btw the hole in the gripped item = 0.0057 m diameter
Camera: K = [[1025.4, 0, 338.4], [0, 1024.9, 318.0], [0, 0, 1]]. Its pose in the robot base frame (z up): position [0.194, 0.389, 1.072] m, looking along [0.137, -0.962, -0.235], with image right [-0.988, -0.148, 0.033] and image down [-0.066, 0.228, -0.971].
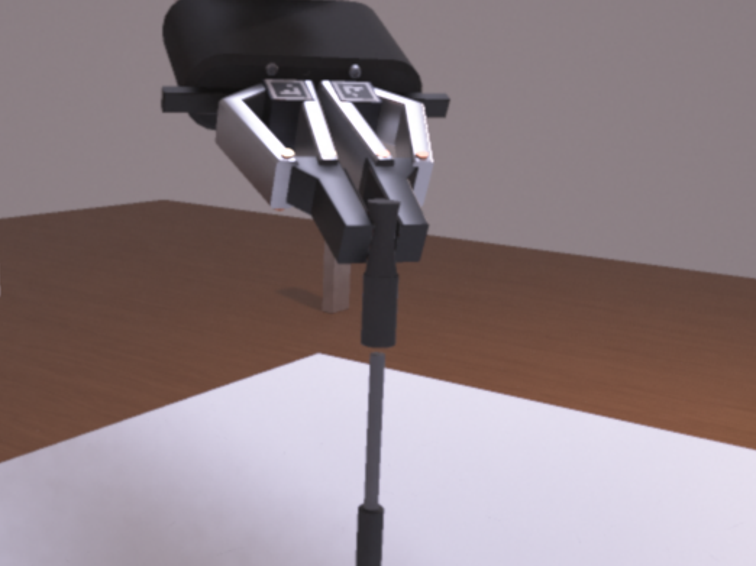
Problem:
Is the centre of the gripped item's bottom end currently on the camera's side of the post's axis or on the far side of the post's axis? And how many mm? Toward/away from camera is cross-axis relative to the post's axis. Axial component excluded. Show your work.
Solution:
Bottom at (378, 343), post at (377, 354)
Gap along the axis ≈ 3.6 mm
Pushed straight on, it lands at (377, 354)
Its miss has a component of 0.0 px away from the camera
Scale that way ≈ 0.79 px/mm
Offset = 0.0 / 0.79 = 0.0 mm
So: 0.0 mm
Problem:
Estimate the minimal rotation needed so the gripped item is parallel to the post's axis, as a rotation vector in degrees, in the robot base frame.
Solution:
[0, 0, 0]
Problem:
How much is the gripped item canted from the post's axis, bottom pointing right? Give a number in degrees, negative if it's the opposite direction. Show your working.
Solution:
Bottom at (378, 343)
30 mm back along its center line: (381, 256)
If it were straight, that would be at (381, 256)
The difference has a component of 0.0 px right
At about 3.03 px/mm, that's 0.0 / 3.03 = 0.0 mm
Its upper end leans asin(0.0 / 30) = 0° that way
So: 0
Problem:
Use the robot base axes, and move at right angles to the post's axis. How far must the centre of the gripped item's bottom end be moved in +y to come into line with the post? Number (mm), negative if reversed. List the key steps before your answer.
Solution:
Move right ≈ 0.0 mm, along [-0.99, -0.10, 0.00]
Move away from the camera ≈ 0.0 mm, along [0.10, -0.99, 0.00]
y: 0.0 × -0.1 + 0.0 × -0.99 = 0.0 mm
So: 0.0
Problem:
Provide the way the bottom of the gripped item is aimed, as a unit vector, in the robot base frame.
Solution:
[0.00, 0.00, -1.00]
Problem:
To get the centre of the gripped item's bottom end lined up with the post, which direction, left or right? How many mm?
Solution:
0.0 mm
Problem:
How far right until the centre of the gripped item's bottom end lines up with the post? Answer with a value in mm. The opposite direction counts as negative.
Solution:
0.0
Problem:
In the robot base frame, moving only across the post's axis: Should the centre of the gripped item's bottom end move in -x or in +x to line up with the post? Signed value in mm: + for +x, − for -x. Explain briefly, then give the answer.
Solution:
Move right ≈ 0.0 mm, along [-0.99, -0.10, 0.00]
Move away from the camera ≈ 0.0 mm, along [0.10, -0.99, 0.00]
x: 0.0 × -0.99 + 0.0 × 0.1 = 0.0 mm
So: 0.0
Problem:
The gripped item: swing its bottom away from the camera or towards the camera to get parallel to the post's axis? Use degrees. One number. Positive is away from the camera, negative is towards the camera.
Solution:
0
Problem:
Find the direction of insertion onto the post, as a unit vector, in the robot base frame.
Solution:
[0.00, 0.00, -1.00]
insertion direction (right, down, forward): [-0.03, 0.97, 0.24]
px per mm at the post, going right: 3.0
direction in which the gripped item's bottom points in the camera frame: [-0.03, 0.97, 0.24]
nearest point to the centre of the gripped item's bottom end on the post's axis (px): (378, 343)
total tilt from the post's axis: 0°
